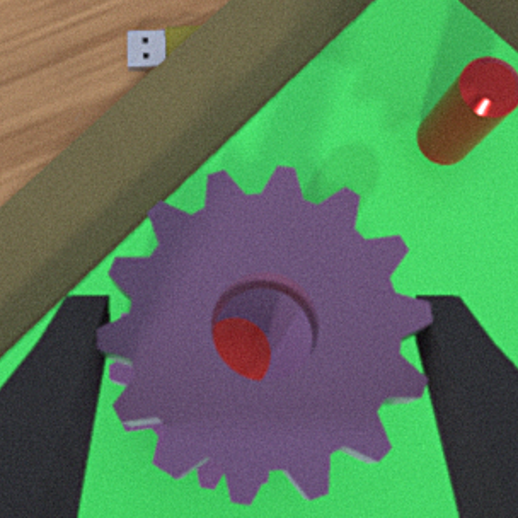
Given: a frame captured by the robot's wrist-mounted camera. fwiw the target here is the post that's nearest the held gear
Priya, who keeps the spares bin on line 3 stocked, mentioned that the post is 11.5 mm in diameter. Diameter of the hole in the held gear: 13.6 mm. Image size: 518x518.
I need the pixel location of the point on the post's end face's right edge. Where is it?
[259, 353]

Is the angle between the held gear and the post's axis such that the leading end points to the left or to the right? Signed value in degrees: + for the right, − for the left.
4

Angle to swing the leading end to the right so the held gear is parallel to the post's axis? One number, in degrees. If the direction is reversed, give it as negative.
-4

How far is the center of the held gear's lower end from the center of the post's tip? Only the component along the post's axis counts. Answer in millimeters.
Hard to tell when looking along the axis: roughly 12 to 29 mm. A look from the side would settle it.

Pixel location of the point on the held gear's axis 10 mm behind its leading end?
[264, 327]

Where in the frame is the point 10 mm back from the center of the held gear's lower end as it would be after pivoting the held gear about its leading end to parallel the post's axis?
[269, 330]

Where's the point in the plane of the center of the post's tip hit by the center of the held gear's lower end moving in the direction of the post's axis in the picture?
[250, 350]

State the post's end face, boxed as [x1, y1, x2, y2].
[212, 329, 259, 377]

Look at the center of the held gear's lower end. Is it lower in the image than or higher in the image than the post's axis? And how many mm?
higher, 0.4 mm

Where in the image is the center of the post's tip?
[235, 353]

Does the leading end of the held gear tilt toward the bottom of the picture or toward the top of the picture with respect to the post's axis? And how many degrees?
down, 2 degrees

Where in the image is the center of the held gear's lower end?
[262, 337]
